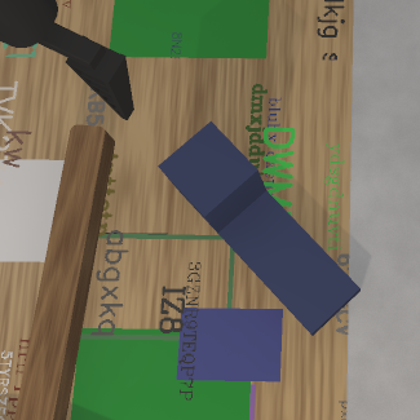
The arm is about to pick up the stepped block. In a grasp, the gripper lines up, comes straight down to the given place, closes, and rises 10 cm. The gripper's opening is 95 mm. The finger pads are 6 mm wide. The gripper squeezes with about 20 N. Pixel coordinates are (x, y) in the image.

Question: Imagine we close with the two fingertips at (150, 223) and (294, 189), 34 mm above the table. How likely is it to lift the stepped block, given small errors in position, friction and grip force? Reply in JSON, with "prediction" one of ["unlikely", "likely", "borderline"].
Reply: {"prediction": "unlikely"}
